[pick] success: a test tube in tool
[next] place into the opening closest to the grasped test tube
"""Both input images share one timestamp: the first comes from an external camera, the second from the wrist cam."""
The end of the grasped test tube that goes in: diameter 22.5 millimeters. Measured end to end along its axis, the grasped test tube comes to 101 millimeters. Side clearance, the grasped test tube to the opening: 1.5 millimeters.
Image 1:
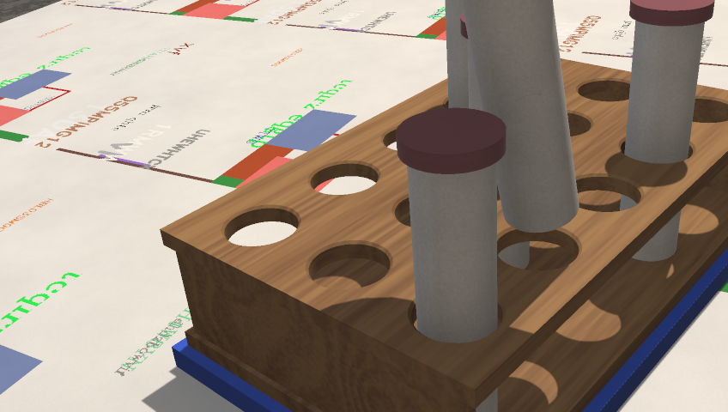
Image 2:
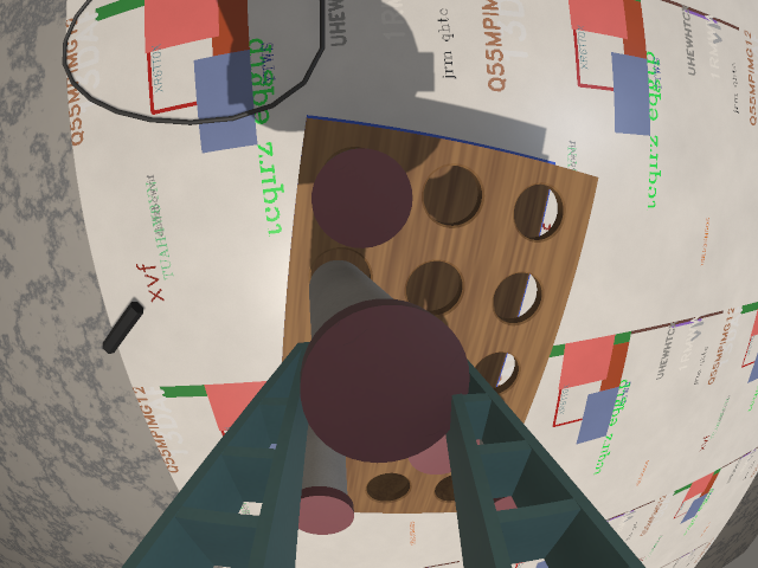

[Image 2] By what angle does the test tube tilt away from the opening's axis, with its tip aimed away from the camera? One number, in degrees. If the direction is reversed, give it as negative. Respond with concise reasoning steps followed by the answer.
If it were straight, the test tube would be seen about 20° from end-on
It's seen about 10° from end-on
Its rear end leans 20 - 10 = 10° closer to the camera, so its tip points farther from the camera
Answer: +10
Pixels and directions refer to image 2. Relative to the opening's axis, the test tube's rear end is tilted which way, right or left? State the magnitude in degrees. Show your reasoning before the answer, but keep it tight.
Tip at (337,288)
50 mm back along its center line: (351,317)
If it were straight, that would be at (338,349)
The difference has a component of 14.0 px right
At about 3.62 px/mm, that's 14.0 / 3.62 = 3.9 mm
Its rear end leans asin(3.9 / 50) = 4° that way, so its tip points left
Answer: right, 4°
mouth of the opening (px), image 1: (536,245)
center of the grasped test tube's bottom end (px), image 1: (541,211)
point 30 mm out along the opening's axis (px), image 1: (538,159)
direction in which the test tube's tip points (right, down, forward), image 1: [0.25, 0.78, 0.57]
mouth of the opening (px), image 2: (340,278)
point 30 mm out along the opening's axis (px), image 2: (341,305)
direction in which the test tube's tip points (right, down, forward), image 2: [-0.17, -0.15, 0.97]
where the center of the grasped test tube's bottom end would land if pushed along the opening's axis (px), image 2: (337,277)
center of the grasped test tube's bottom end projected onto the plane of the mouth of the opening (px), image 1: (540,247)
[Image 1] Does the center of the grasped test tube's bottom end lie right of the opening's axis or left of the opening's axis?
right
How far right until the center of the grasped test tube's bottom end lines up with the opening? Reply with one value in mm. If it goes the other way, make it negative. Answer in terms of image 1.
-1.0
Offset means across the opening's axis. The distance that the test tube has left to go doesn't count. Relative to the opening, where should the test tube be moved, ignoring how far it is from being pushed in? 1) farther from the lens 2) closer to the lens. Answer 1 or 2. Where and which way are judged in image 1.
1
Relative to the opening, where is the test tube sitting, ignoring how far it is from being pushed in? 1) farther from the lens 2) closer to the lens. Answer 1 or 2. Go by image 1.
2
